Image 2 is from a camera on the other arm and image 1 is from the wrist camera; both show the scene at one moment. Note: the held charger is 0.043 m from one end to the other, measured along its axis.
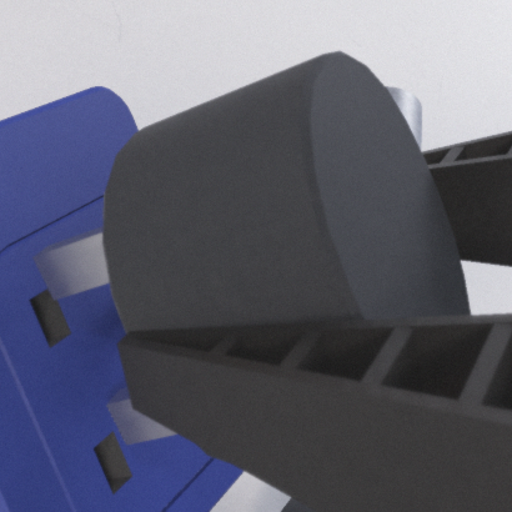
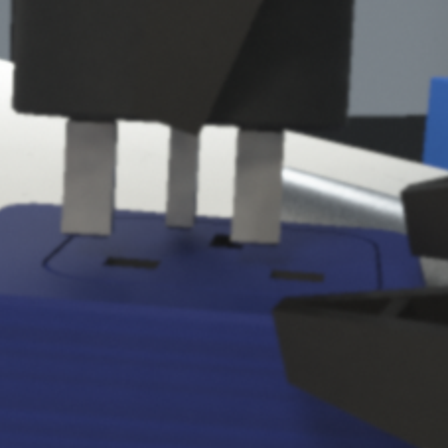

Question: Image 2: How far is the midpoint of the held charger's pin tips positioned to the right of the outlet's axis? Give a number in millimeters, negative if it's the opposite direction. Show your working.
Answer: Tip at [177, 232], outlet at [222, 253]
Gap along the axis ≈ 2.4 mm
Pushed straight in, it lands at [176, 249]
Its miss has a component of 46.3 px to the left
Scale that way ≈ 7.15 px/mm
Offset = 46.3 / 7.15 = 6.5 mm
=> -6.5
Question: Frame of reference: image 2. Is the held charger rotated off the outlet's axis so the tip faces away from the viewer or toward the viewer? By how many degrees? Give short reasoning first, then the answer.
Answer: Tip at [177, 232]
10 mm back along its center line: [180, 161]
If it were straight, that would be at [180, 162]
The difference has a component of 1.3 px away from the viewer
At about 1.17 px/mm, that's 1.3 / 1.17 = 1.1 mm
Its rear end leans asin(1.1 / 10) = 6° that way, so its tip points toward the viewer
=> toward, 6°
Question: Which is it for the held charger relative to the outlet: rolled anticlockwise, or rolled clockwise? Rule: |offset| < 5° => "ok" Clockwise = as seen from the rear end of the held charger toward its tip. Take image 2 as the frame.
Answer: ok
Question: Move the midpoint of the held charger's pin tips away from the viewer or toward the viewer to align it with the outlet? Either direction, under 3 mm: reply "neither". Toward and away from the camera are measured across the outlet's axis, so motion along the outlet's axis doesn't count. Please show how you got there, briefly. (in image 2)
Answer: Image 2: tip at [177, 232], outlet at [222, 253]
Image 1: tip at [117, 315], outlet at [121, 359]
Let g be the gap along the axis, d the offset away from image 2's camera, and s the offset to the right in image 2
s ≈ -6.5 mm
In image 2 it looks 2.5 mm out along the axis: 0.97 g + 0.24 d = 2.5
In image 1 it looks -6.2 mm across the axis (down is positive): -0.43 d + 0.9 s = -6.2
Solving: g = 2.4 mm, d = 0.8 mm
=> neither
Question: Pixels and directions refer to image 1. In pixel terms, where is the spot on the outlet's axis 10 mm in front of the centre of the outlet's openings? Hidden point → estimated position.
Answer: [175, 349]
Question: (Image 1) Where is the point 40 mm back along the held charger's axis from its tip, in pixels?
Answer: [377, 237]
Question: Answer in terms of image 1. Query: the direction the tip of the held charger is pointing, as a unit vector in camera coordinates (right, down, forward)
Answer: [-0.83, 0.29, 0.48]
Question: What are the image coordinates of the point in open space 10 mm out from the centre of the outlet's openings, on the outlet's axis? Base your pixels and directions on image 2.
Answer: [226, 183]
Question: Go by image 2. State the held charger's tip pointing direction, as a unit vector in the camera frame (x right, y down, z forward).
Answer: [-0.06, 1.00, 0.07]
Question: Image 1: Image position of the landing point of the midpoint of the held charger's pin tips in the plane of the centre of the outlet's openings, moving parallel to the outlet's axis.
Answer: [104, 318]
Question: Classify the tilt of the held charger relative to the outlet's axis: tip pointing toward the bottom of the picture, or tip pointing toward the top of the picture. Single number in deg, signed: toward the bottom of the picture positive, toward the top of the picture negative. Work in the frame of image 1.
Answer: 3
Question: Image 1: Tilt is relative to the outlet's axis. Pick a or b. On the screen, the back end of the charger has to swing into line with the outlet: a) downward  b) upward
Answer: a
